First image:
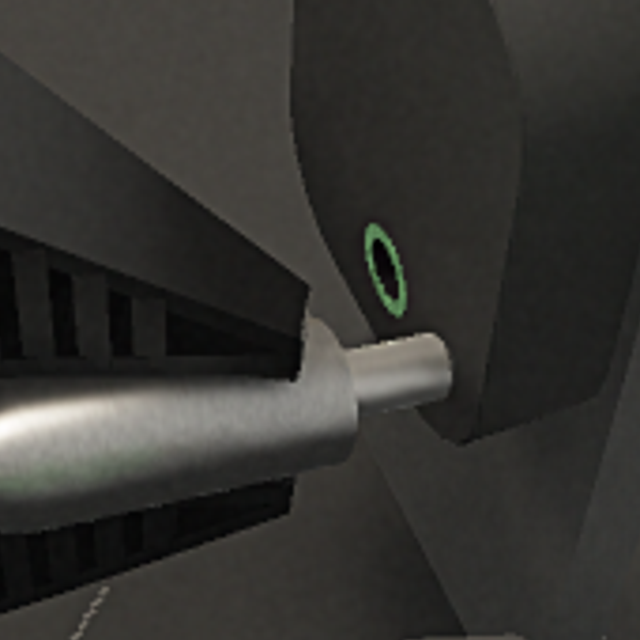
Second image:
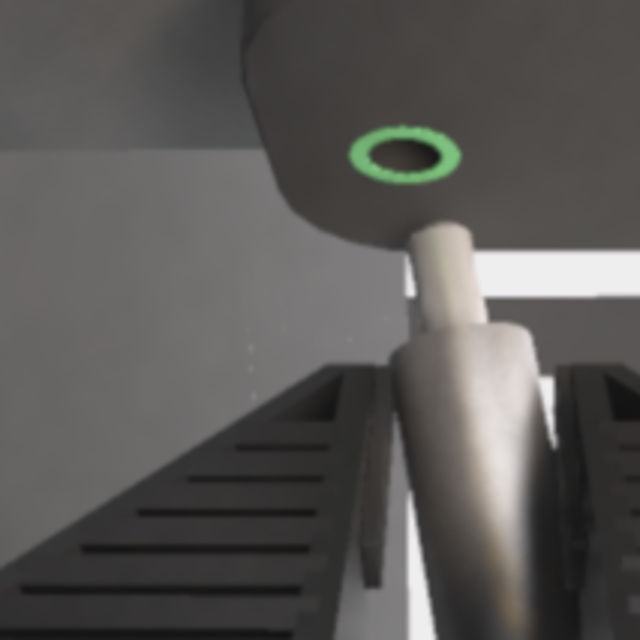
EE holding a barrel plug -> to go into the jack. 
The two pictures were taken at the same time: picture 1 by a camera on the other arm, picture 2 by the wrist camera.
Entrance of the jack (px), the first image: (385, 269)
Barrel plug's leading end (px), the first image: (443, 364)
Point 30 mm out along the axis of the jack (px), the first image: (54, 372)
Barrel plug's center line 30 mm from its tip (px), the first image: (98, 438)
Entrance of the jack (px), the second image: (405, 156)
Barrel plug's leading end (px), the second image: (436, 232)
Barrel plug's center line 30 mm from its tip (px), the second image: (502, 578)
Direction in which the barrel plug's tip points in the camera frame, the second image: [-0.17, -0.94, 0.31]
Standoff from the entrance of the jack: 0.5 mm
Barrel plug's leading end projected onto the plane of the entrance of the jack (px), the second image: (436, 226)
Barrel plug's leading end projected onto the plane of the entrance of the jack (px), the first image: (448, 362)
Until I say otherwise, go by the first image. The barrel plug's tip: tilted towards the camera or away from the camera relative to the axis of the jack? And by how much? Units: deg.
Away, 9°
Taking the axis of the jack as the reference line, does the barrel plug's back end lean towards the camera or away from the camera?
Towards
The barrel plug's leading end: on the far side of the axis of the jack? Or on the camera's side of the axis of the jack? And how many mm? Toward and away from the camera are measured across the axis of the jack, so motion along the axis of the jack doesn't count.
Camera's side, 8.4 mm
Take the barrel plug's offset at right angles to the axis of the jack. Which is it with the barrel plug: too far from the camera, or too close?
Too close to the camera, 8.4 mm.
